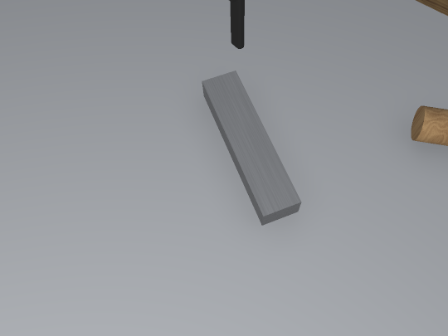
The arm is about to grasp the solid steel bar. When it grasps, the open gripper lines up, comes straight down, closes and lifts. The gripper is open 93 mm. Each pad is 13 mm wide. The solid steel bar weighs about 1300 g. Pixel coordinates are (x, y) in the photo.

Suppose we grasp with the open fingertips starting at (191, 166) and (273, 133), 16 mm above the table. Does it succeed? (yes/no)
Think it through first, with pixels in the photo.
Way in: clear.
The fingers overlap it by 10 mm from their tips.
Width at the pads: 39 mm
Once gripped, the pads press on it head-on.
Weight: about 1300 g
Center of mass: (248, 144), 1 mm horizontally from the middle of where it's gripped
The pads can hold that.
Answer: yes
